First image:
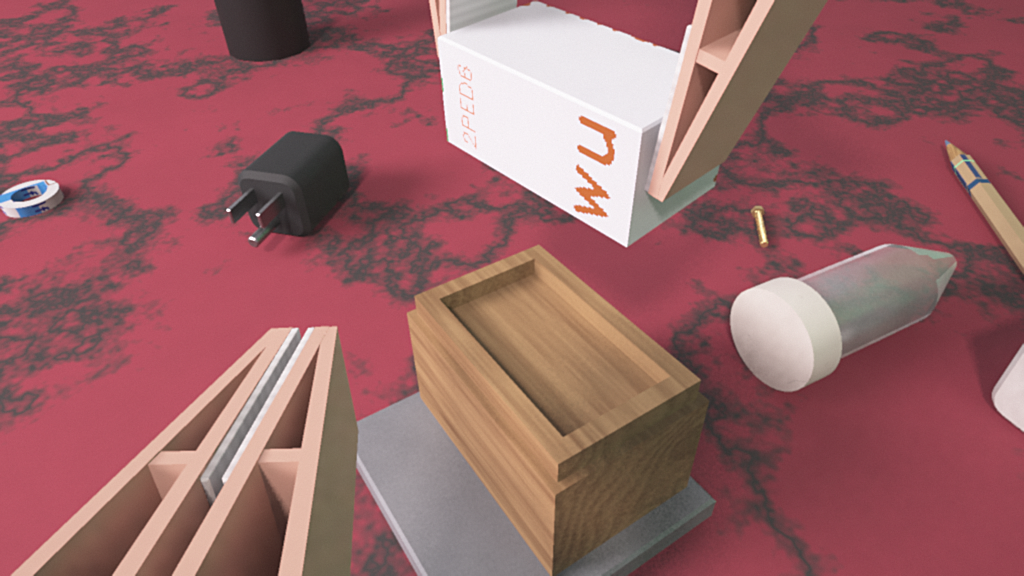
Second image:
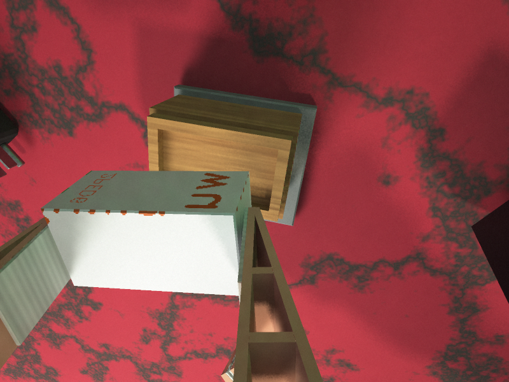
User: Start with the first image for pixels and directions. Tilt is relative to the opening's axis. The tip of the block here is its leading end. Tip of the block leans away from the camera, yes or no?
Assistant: Yes

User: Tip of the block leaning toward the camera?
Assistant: No

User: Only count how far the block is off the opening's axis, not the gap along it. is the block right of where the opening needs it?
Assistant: yes

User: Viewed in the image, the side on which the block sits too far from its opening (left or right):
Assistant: Right

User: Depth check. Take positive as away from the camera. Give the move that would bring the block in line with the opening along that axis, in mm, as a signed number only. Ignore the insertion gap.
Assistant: -3.7

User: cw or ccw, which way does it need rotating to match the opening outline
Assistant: cw
